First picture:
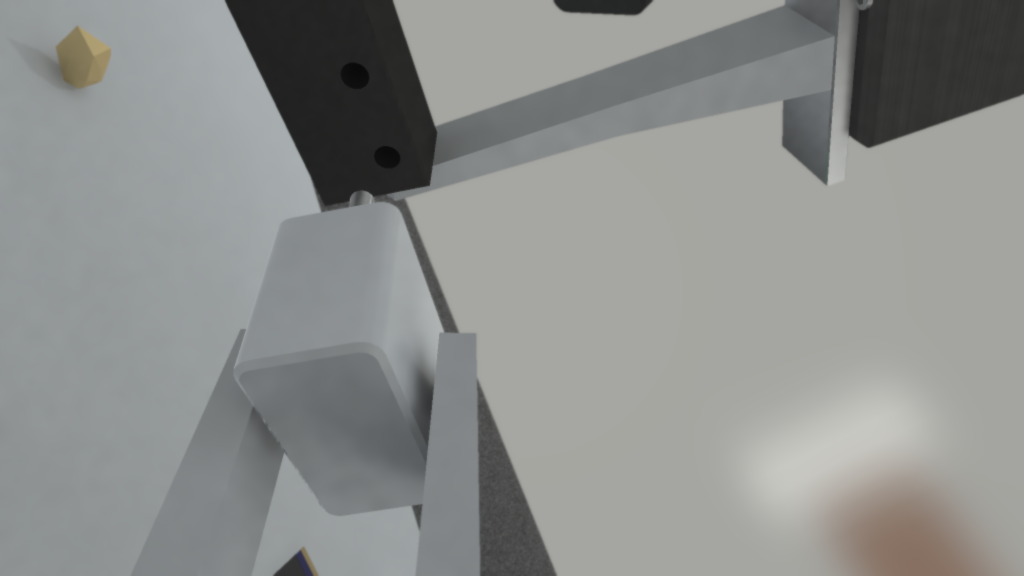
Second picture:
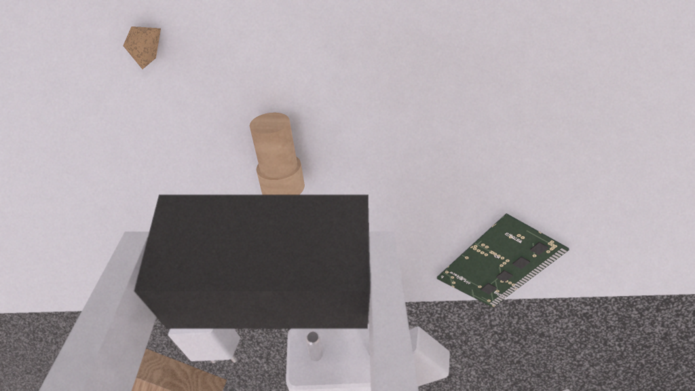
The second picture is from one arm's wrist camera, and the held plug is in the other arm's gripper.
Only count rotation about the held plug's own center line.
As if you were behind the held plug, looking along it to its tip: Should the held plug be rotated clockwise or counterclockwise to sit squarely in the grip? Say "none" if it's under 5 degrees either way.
Clockwise
